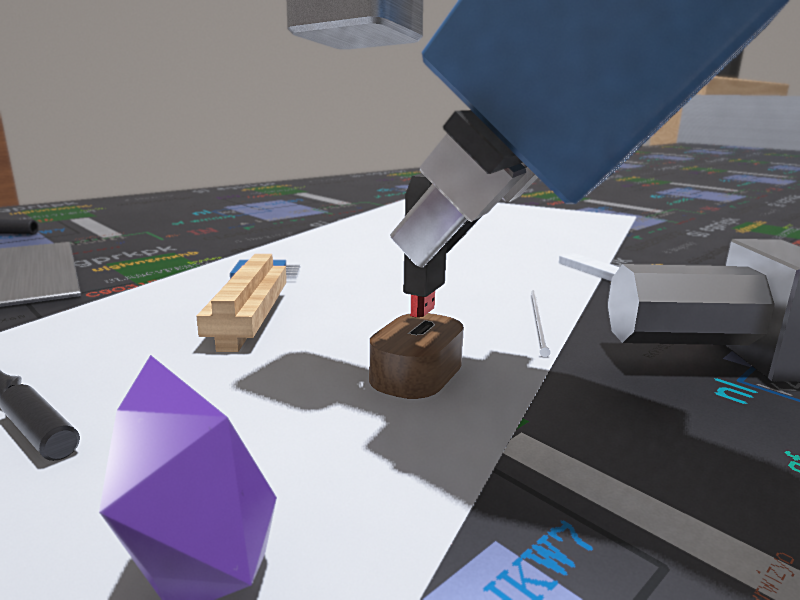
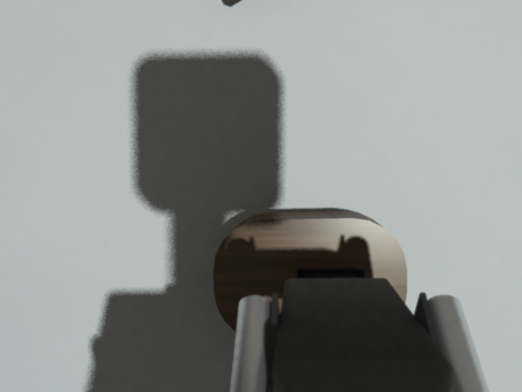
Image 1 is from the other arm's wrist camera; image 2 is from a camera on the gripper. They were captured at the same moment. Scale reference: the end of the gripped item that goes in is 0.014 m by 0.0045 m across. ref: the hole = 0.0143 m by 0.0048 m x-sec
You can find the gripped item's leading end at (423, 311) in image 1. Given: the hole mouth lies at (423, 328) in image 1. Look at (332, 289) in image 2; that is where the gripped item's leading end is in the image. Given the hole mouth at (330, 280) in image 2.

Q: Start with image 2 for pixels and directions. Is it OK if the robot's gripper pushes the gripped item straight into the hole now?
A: Yes. It's lined up and straight, so slide it straight in.
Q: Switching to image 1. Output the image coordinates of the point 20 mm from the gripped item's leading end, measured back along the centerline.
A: (425, 259)
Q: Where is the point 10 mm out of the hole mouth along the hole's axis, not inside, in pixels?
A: (423, 303)
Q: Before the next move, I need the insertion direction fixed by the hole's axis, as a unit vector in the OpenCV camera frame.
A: [-0.02, 0.94, 0.34]
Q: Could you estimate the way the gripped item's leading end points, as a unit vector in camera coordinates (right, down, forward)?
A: [-0.02, 0.94, 0.34]
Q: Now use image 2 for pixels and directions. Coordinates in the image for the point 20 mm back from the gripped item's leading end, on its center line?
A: (341, 323)
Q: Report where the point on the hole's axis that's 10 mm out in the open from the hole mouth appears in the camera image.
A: (334, 293)
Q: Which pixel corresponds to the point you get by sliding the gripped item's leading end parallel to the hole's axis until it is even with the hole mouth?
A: (330, 280)
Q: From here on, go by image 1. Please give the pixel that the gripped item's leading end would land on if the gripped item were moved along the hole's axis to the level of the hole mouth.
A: (423, 328)
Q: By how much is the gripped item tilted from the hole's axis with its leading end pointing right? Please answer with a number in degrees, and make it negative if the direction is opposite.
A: 0.1
